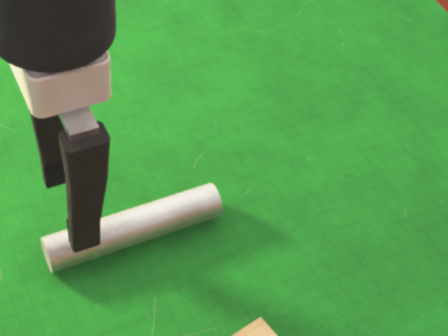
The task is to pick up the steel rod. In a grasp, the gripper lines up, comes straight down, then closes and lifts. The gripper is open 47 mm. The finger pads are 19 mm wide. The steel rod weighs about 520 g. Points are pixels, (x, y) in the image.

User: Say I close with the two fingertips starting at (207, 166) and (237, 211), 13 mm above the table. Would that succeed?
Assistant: No.
